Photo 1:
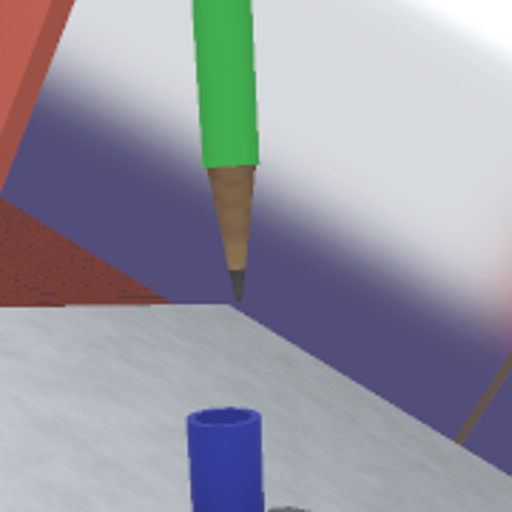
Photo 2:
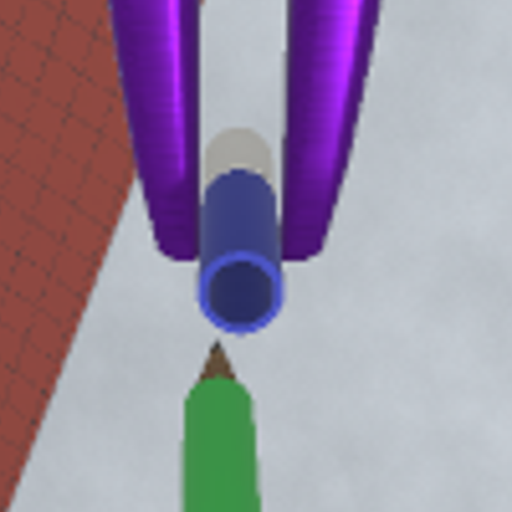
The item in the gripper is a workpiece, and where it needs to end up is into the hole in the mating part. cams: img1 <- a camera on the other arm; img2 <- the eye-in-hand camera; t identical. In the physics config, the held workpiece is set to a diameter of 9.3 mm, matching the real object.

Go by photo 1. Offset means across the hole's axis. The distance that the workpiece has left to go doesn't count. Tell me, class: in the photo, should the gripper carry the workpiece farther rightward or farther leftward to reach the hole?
It should carry it farther leftward.
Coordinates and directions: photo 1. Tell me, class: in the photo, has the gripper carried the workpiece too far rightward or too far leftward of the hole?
It has carried it too far rightward.
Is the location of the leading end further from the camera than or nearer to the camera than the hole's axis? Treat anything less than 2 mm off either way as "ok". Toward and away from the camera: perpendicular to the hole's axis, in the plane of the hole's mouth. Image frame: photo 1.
ok
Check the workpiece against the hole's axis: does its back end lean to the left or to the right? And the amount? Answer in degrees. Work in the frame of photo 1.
1 degree left
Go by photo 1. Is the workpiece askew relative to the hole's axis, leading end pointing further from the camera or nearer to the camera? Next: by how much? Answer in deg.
1 degree nearer
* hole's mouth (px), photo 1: x=223, y=416
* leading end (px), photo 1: x=239, y=301
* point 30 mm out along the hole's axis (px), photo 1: x=214, y=240
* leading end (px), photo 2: x=216, y=344
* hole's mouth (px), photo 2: x=240, y=293
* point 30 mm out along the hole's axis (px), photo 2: x=242, y=370
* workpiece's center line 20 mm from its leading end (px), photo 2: x=218, y=404
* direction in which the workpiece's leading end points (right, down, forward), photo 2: [0.02, -0.52, 0.86]
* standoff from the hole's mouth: 19.9 mm
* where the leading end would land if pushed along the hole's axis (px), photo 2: x=217, y=294
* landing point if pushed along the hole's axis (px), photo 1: x=243, y=415
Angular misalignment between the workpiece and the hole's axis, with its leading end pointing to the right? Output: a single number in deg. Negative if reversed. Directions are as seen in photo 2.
-1
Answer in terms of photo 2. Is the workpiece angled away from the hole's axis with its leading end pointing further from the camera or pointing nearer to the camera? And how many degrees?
1 degree nearer
